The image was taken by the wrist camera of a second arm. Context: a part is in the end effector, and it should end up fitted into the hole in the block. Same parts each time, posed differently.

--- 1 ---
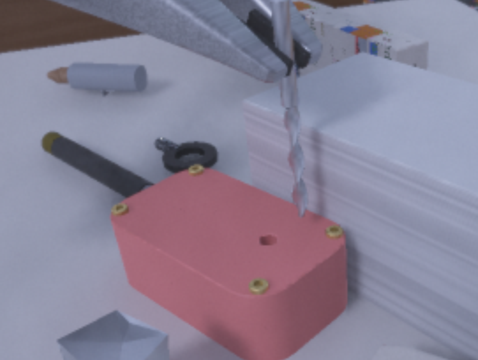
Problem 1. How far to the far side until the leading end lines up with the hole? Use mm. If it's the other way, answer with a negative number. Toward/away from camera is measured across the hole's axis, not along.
-4.9
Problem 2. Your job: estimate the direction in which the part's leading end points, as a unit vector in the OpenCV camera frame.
[0.07, 0.82, 0.57]

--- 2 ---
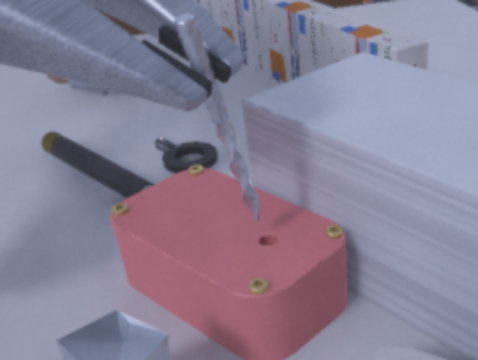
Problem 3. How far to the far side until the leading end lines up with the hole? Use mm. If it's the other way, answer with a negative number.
-2.5
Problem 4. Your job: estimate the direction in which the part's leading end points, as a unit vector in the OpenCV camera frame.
[0.19, 0.69, 0.70]

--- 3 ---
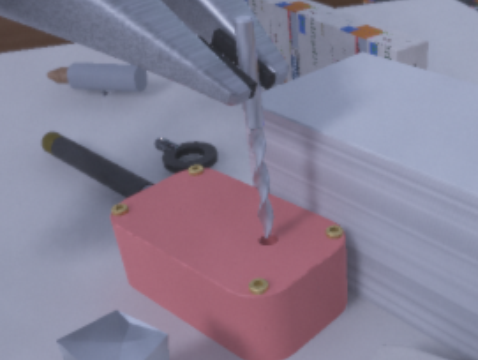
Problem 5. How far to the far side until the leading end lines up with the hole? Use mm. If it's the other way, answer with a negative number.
0.0
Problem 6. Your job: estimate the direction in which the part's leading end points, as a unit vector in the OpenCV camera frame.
[0.04, 0.81, 0.58]

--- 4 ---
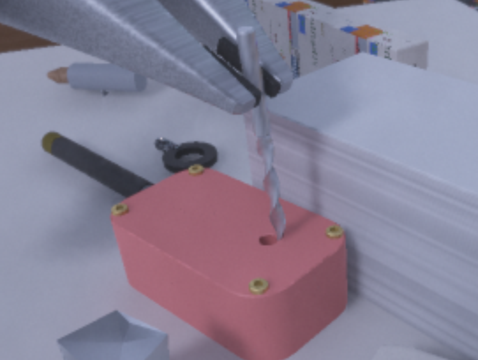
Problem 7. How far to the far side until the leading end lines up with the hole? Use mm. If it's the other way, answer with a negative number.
-0.9
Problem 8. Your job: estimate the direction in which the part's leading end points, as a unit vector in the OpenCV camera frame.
[0.09, 0.78, 0.62]

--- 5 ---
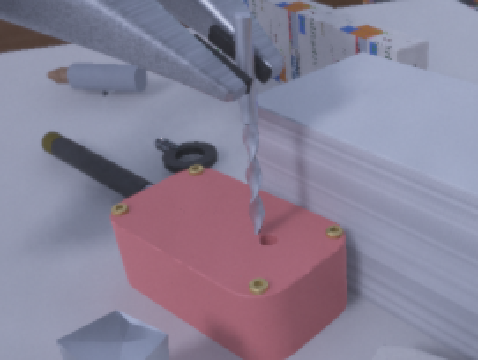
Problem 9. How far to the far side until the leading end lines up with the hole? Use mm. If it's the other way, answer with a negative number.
-2.9
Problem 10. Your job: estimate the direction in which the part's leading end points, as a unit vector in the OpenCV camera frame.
[0.01, 0.84, 0.54]

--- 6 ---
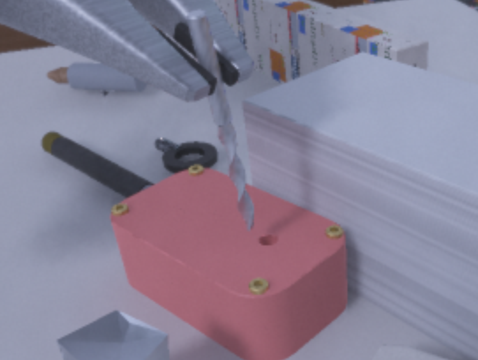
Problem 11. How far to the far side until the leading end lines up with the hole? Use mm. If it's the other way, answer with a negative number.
1.2
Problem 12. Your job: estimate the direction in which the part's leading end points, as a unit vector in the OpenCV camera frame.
[0.12, 0.75, 0.65]

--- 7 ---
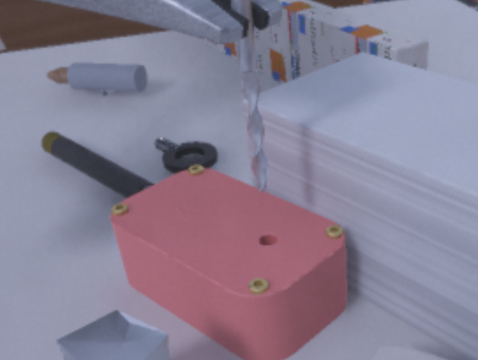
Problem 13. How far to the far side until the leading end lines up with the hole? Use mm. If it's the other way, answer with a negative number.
-2.0
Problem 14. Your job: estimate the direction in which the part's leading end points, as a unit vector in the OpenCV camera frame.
[0.04, 0.81, 0.58]

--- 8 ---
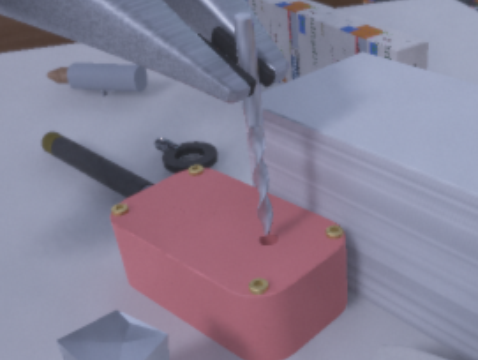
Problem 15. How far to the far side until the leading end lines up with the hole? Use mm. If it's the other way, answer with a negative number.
-0.2
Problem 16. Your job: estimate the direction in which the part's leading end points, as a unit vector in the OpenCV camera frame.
[0.04, 0.81, 0.58]
